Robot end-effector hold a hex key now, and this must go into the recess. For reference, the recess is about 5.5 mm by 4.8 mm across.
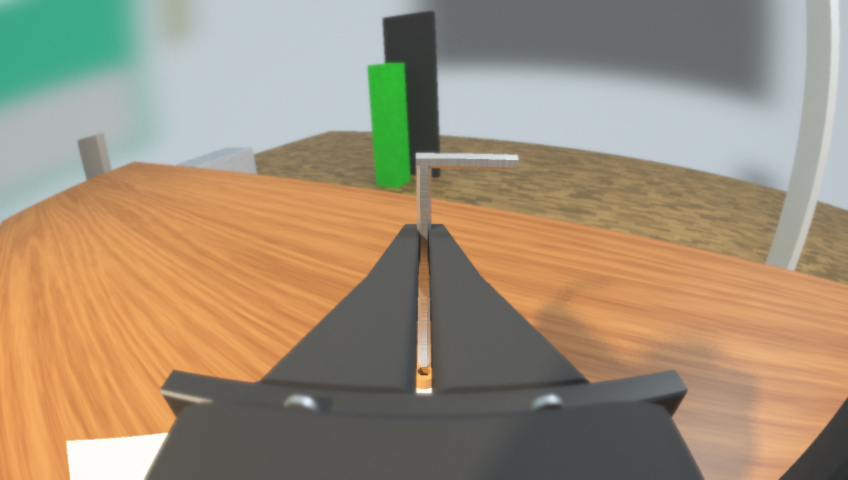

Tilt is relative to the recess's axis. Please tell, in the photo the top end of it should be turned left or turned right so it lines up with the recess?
left

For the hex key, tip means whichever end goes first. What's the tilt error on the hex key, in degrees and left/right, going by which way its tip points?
2.4° left

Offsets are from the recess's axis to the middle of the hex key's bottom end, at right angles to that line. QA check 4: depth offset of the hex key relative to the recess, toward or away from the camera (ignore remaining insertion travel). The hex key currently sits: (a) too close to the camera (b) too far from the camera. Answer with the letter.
b
